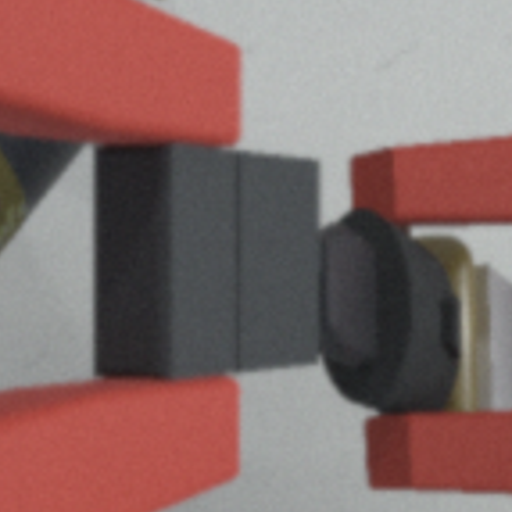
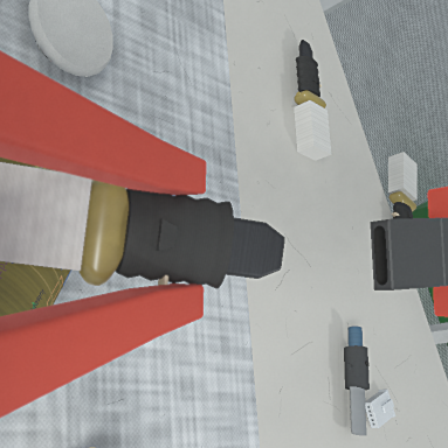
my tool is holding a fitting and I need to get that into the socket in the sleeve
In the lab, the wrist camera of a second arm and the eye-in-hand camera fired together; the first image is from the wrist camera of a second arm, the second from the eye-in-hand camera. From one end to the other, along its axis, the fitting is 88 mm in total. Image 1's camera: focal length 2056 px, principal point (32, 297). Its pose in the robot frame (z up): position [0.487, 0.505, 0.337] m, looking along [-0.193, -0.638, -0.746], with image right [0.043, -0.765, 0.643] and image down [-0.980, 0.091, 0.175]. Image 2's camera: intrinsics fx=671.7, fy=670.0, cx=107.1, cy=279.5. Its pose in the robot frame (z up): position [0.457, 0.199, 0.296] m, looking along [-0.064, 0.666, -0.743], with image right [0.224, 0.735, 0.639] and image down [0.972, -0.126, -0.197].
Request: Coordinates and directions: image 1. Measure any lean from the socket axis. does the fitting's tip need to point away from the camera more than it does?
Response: yes

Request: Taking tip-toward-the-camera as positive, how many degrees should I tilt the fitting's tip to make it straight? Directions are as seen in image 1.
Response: -5 degrees

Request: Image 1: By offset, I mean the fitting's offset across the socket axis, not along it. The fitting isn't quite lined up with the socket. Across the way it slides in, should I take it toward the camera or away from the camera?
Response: toward

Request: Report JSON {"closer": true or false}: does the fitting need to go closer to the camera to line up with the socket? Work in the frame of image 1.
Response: {"closer": true}

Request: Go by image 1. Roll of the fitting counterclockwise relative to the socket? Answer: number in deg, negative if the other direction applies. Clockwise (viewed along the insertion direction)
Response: -5

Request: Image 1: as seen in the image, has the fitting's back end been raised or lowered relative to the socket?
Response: it's been lowered.

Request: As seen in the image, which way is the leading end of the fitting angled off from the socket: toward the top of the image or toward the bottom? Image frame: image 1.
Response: top

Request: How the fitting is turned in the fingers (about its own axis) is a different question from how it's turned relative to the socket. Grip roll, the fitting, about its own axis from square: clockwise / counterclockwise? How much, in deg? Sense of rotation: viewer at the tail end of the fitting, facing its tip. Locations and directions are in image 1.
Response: 0°

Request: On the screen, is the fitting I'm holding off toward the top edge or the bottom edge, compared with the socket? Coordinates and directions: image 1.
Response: bottom
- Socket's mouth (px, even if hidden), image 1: (285, 262)
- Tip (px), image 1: (318, 280)
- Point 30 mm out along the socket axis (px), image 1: (399, 262)
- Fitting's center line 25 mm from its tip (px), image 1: (381, 316)
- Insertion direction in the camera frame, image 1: [-0.50, 0.01, -0.87]
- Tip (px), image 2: (281, 253)
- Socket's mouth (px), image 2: (380, 255)
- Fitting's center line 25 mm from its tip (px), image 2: (191, 240)
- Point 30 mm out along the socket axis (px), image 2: (285, 260)
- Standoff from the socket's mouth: 2.6 cm
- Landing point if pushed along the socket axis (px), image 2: (360, 249)
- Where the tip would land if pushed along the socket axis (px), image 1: (212, 282)

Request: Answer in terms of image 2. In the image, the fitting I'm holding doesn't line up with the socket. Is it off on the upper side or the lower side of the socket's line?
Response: upper

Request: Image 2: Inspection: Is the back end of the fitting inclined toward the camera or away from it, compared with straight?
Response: The back end is inclined 5° away from the camera.

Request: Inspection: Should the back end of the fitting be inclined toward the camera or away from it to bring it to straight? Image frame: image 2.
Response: The back end should be inclined 5° toward the camera.
